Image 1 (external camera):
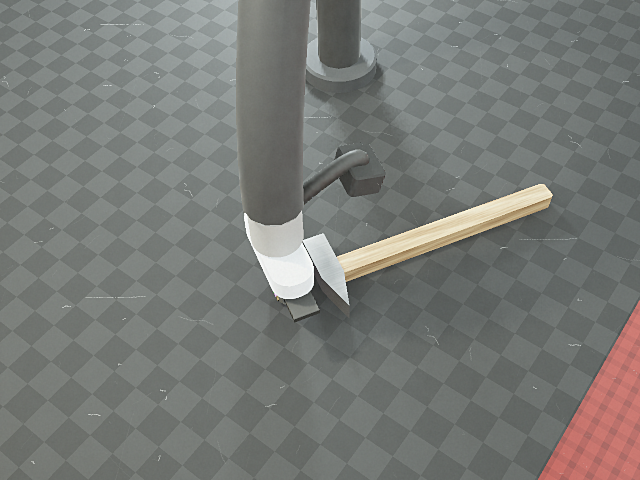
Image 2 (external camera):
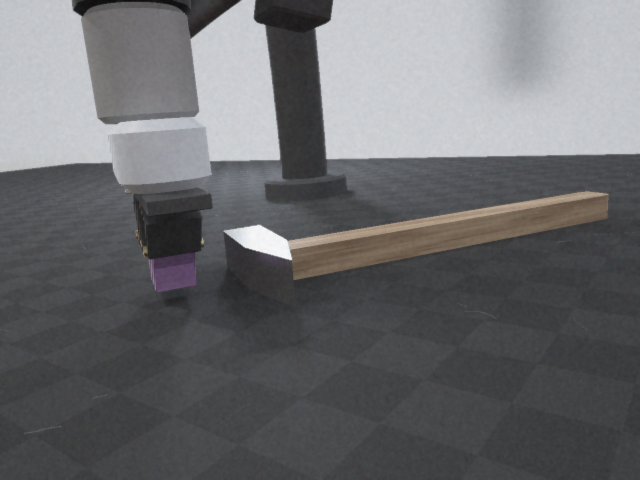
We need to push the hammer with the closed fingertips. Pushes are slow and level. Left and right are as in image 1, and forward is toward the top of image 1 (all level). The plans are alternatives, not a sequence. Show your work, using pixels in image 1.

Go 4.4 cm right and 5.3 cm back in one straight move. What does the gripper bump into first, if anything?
Path of the gripper's tip: [283, 288] to [330, 337]
Height above the table: 0.7 cm to 0.7 cm
Nothing is in the way.
Answer: Nothing

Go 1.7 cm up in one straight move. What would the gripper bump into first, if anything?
Path of the gripper's tip: [283, 288] to [281, 278]
Height above the table: 0.7 cm to 2.4 cm
Nothing is in the way.
Answer: Nothing

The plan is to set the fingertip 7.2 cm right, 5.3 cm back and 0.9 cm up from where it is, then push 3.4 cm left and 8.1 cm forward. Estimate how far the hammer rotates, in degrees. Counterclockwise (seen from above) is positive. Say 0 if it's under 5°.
Center of mass: [345, 263]
Path: [361, 331] to [322, 258]
Looking along the push, its line passes 1.9 cm left of the center of mass.
Pushing on the left turns it clockwise.
Answer: -32

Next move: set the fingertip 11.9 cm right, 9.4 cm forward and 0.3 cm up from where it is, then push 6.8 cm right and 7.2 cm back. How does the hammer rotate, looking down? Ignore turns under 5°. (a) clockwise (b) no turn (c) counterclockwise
Center of mass: [345, 263]
Path: [403, 208] to [480, 265]
Looking along the push, its line passes 9.0 cm left of the center of mass.
Pushing on the left turns it clockwise.
Answer: a

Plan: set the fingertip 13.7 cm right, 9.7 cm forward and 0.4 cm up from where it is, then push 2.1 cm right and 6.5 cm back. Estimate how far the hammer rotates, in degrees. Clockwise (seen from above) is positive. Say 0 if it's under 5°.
Center of mass: [345, 263]
Path: [420, 205] to [447, 256]
Looking along the push, its line passes 9.5 cm left of the center of mass.
Pushing on the left turns it clockwise.
Answer: 28

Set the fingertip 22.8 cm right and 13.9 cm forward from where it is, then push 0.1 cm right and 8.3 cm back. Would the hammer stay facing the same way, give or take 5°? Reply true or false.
Center of mass: [345, 263]
Path: [503, 175] to [517, 237]
Looking along the push, its line passes 17.0 cm left of the center of mass.
Pushing on the left turns it clockwise.
Answer: false

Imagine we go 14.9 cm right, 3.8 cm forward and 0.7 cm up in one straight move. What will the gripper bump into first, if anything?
Path of the gripper's tip: [283, 288] to [437, 249]
Height above the table: 0.7 cm to 1.4 cm
After 2.4 cm, a finger hits the hammer at [316, 265].
Answer: The hammer

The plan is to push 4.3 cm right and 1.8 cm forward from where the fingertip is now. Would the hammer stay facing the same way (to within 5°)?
Center of mass: [345, 263]
Path: [283, 288] to [328, 272]
The line of the push goes through the center of mass.
That leaves almost no lever to turn it.
Answer: Yes
